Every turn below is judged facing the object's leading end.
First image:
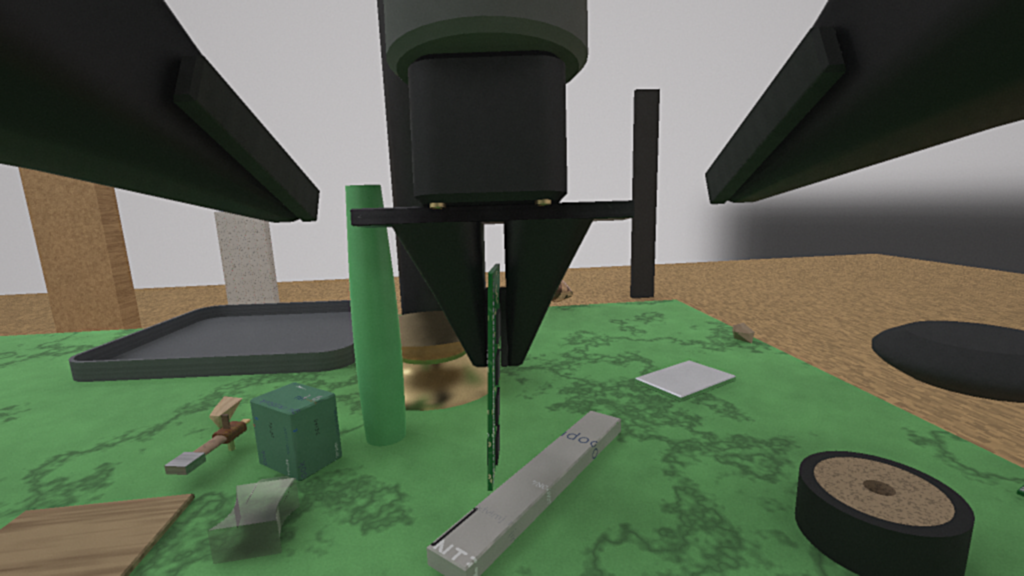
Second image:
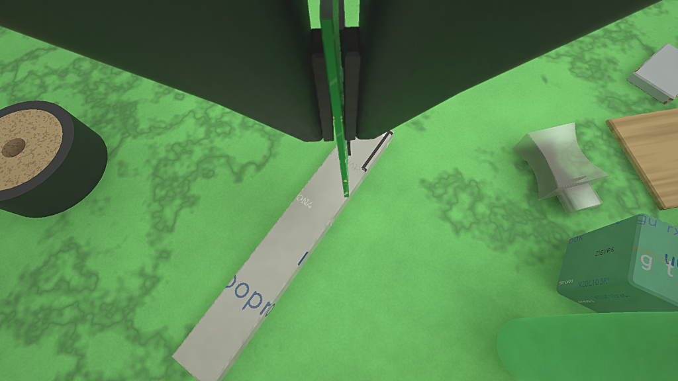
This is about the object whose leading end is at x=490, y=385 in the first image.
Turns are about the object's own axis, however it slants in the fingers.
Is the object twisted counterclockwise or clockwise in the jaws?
clockwise
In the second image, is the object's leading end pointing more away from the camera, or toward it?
away
